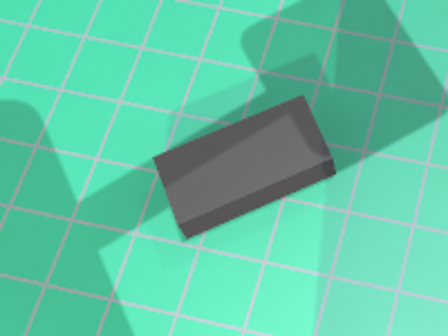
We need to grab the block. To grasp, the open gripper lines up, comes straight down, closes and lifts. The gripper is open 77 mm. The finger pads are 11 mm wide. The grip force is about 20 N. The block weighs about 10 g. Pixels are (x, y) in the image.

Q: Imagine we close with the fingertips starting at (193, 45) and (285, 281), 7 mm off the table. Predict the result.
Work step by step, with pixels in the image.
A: Way in: clear.
The fingers overlap it by 5 mm from their tips.
Width at the pads: 21 mm
Once gripped, the pads press on it head-on.
Weight: about 10 g
Center of mass: (246, 165), 1 mm horizontally from the middle of where it's gripped
The pads can hold that.
Answer: It's held firmly, and lifts cleanly.
